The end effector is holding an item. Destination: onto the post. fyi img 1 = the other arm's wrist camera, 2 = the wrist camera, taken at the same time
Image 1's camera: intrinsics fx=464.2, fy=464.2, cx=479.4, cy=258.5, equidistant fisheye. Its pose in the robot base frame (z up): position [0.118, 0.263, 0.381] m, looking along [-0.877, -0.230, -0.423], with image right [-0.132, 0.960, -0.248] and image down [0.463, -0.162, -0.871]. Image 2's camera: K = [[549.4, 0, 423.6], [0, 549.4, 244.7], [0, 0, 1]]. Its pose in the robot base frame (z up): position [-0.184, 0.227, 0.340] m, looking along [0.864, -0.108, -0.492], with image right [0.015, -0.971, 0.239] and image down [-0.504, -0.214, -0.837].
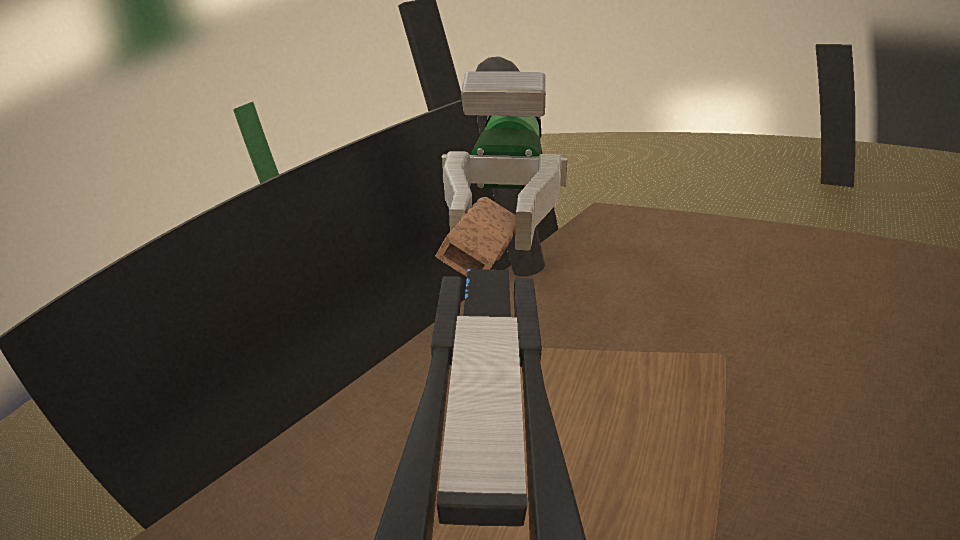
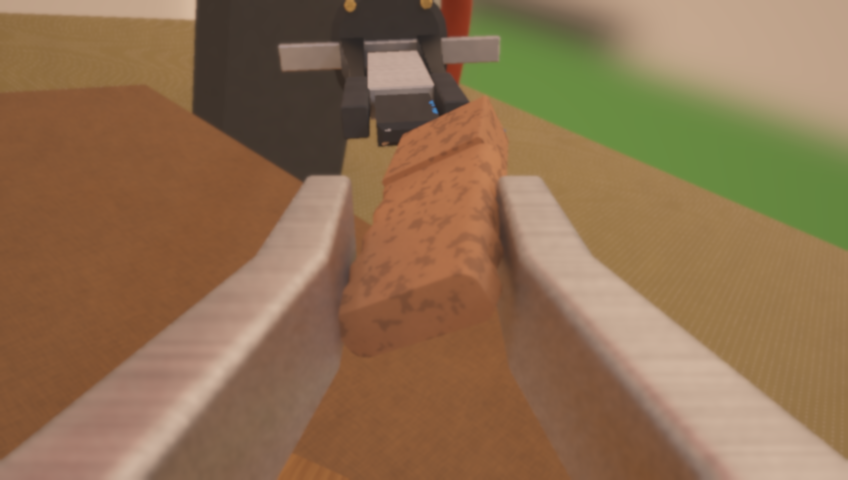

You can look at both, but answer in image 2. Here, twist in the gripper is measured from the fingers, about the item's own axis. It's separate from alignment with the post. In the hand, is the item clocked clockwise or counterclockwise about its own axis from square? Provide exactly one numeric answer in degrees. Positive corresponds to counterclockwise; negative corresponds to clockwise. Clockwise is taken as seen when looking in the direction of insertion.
+29
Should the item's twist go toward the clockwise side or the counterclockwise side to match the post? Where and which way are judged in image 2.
clockwise
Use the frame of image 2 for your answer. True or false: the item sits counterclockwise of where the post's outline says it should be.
True.
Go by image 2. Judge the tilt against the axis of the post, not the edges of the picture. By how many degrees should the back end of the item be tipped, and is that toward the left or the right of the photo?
15°, toward the right.
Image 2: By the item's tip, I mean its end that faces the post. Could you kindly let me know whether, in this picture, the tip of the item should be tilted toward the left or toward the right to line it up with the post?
The tip should be tilted toward the left.
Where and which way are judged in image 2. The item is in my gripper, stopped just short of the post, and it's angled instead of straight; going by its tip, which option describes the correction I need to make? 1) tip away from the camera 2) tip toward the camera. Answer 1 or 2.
1
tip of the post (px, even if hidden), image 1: x=488, y=274
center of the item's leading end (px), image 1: x=463, y=260
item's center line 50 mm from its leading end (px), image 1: x=491, y=222
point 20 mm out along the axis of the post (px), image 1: x=488, y=250
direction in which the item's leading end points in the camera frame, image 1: [-0.26, 0.39, -0.88]
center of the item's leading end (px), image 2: x=454, y=138
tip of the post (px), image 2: x=409, y=135
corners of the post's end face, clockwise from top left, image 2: x=382, y=130, x=435, y=127, x=435, y=139, x=383, y=142
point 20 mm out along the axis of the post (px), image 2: x=415, y=160
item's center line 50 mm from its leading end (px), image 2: x=425, y=255
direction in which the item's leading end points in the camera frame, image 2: [0.14, -0.56, 0.82]
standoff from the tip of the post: 8.7 mm
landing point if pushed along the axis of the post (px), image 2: x=450, y=128
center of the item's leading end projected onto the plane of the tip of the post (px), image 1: x=462, y=270
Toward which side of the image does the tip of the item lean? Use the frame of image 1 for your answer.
Left
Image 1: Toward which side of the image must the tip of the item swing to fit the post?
Right
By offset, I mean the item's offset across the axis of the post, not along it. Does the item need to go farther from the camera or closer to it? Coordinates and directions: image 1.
Farther from the camera, by 0.7 mm.
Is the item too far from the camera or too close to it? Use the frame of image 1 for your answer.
Too close to the camera, by 0.7 mm.
